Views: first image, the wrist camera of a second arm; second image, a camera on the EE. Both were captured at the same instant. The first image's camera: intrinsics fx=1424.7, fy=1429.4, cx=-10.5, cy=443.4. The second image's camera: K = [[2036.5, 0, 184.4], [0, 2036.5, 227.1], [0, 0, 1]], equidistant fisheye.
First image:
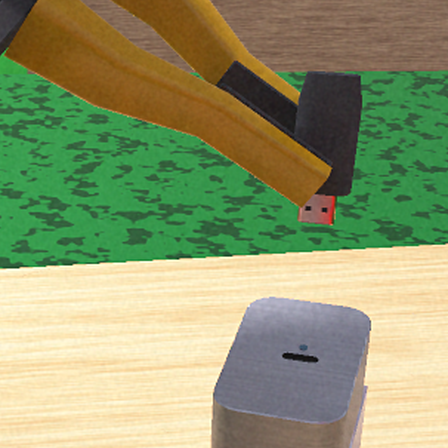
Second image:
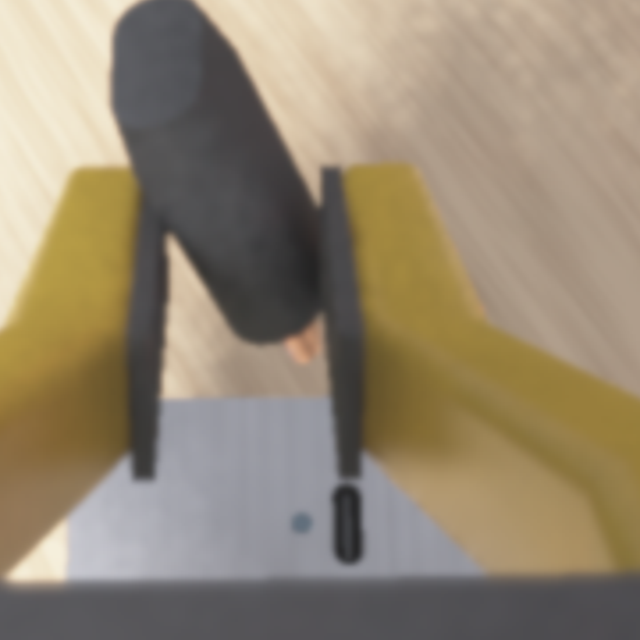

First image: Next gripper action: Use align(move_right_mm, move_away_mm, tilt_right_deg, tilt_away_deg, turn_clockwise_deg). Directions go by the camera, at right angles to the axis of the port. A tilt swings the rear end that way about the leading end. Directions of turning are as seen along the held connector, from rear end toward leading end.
align(-0.6, -4.6, -2, -18, 0)
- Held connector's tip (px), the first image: (315, 222)
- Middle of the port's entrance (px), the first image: (300, 357)
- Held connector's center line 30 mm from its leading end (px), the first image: (332, 87)
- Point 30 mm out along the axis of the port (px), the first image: (310, 247)
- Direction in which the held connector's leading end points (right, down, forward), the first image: [-0.04, 0.94, 0.35]
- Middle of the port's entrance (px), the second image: (347, 523)
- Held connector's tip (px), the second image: (304, 318)
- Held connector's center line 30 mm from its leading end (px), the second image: (170, 84)
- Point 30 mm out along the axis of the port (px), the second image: (362, 344)
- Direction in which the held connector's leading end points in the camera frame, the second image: [0.34, 0.55, 0.76]
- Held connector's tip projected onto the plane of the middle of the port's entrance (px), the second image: (296, 524)
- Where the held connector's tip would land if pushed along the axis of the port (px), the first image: (303, 347)

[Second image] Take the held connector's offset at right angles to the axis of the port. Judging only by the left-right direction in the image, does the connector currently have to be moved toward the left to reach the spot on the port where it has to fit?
No

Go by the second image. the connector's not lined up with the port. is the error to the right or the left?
to the left
